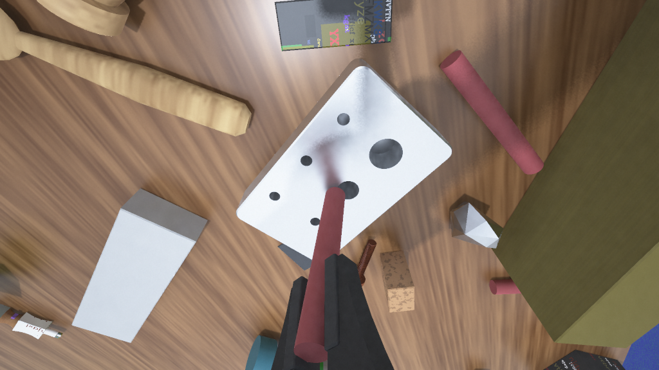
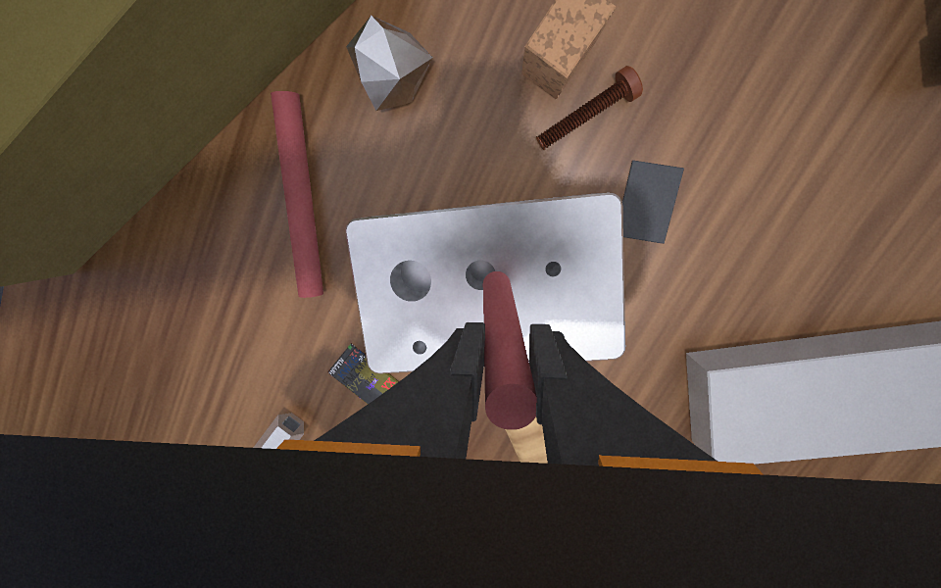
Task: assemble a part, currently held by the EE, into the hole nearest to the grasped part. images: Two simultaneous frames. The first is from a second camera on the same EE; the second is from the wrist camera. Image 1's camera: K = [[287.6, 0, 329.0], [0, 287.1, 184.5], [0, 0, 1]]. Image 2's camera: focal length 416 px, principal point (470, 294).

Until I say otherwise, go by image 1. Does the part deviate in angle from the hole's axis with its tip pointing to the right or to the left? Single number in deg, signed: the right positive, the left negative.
6
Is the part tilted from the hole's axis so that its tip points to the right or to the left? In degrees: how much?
6 degrees right
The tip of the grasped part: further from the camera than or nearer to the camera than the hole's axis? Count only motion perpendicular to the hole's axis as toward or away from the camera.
further
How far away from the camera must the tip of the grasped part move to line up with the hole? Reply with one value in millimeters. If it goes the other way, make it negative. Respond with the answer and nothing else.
-1.4
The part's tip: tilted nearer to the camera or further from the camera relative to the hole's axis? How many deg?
2 degrees further
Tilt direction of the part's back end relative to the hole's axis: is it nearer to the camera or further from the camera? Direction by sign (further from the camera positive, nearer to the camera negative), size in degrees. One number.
-2
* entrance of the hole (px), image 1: (348, 190)
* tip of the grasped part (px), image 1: (335, 195)
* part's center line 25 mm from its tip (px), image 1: (330, 227)
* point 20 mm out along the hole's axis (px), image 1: (350, 215)
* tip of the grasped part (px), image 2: (496, 284)
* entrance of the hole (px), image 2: (480, 275)
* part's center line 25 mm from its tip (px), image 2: (499, 308)
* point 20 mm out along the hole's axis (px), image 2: (476, 286)
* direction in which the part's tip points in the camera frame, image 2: [0.02, -0.32, 0.95]
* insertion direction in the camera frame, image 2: [0.09, -0.23, 0.97]
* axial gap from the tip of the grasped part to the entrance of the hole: 1.5 mm
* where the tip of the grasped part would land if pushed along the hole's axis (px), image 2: (496, 283)
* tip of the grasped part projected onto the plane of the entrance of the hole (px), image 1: (335, 193)
